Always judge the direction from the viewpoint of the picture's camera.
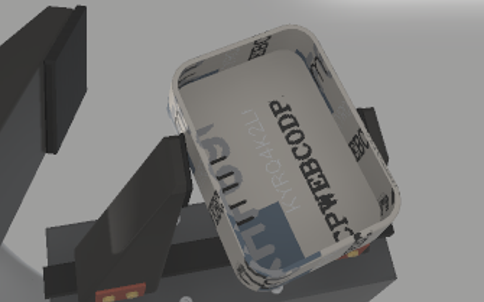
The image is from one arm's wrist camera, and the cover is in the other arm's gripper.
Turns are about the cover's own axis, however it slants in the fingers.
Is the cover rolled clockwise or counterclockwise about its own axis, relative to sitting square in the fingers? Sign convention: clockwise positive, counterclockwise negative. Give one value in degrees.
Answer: -14
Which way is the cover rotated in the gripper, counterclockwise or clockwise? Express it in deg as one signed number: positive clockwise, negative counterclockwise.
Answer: -14
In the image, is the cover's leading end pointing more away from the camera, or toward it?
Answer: toward
